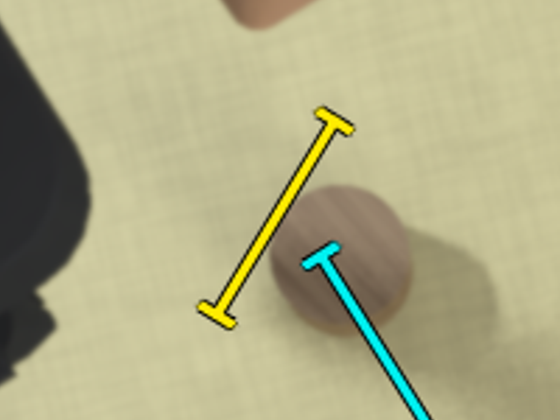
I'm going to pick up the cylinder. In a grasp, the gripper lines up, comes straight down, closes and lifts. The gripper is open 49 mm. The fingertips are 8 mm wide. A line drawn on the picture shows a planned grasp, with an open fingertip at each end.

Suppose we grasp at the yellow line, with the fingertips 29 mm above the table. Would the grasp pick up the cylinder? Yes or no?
No
